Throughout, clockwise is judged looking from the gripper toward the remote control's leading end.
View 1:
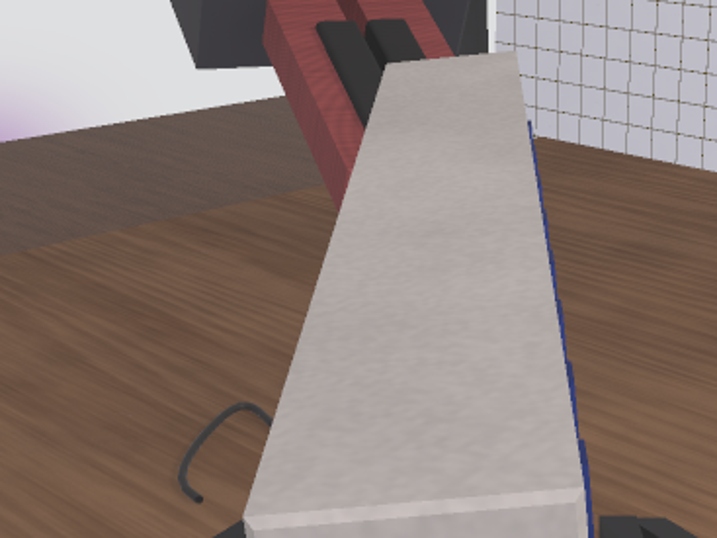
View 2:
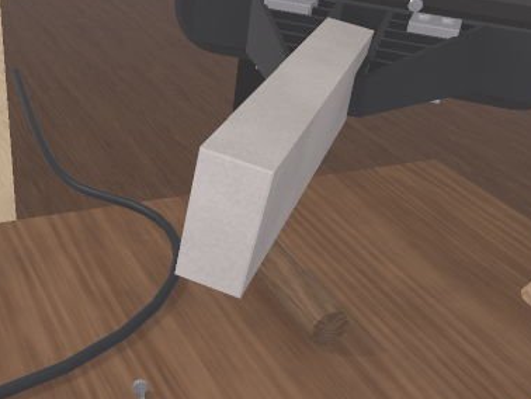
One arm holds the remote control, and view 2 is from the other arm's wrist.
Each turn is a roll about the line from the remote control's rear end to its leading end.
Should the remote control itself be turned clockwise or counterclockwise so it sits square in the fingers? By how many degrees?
Clockwise, 6°
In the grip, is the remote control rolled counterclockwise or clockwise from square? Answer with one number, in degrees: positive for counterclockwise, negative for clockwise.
6
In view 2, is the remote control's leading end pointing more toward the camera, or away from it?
Toward
